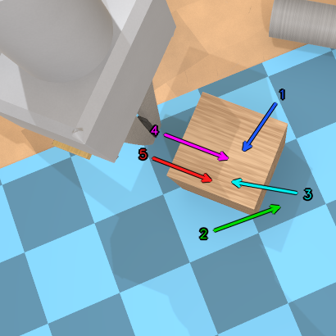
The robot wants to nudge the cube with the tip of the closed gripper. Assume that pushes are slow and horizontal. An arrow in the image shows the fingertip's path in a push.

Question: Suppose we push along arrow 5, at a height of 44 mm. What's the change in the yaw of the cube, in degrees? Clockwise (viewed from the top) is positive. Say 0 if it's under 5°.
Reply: -17
